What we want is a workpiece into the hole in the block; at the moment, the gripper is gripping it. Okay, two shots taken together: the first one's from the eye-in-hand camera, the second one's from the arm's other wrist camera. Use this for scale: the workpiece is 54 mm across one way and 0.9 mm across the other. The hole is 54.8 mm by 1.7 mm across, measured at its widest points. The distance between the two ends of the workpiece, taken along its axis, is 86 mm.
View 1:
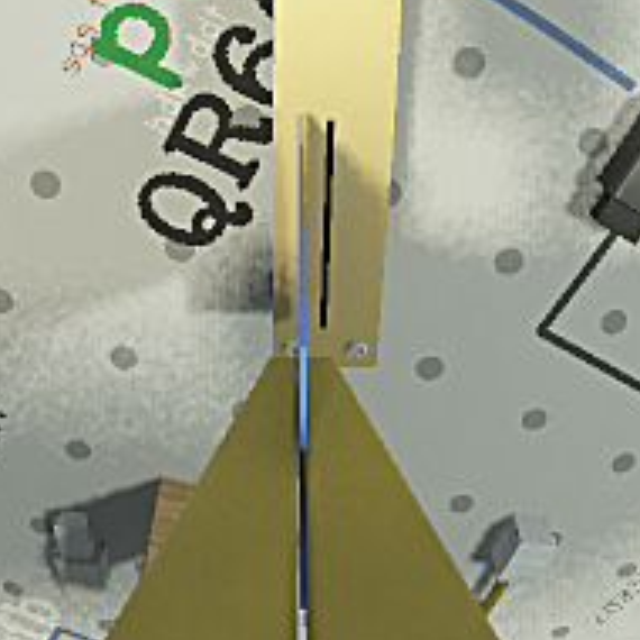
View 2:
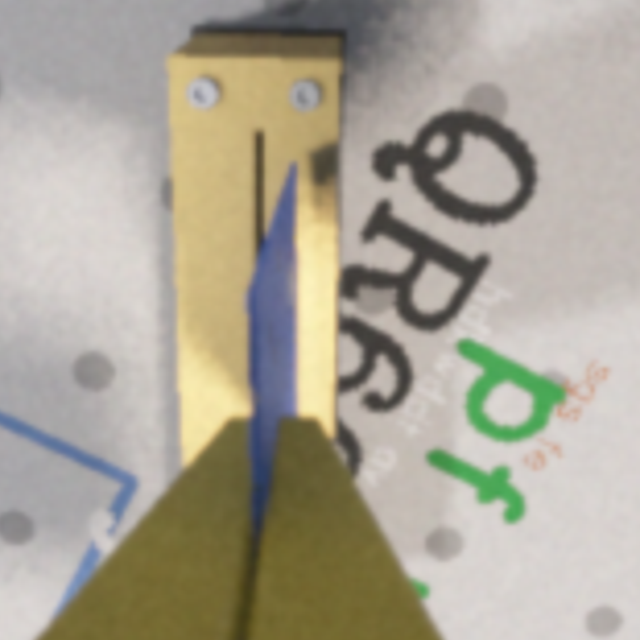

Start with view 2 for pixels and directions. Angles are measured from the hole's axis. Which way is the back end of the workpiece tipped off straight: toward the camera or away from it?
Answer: The back end is tipped toward the camera.
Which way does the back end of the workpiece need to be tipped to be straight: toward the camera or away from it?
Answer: The back end needs to be tipped away from the camera.
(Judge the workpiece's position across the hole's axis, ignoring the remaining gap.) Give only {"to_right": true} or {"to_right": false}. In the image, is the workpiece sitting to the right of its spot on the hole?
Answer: {"to_right": true}
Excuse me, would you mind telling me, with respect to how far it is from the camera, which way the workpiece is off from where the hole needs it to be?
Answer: Too far from the camera
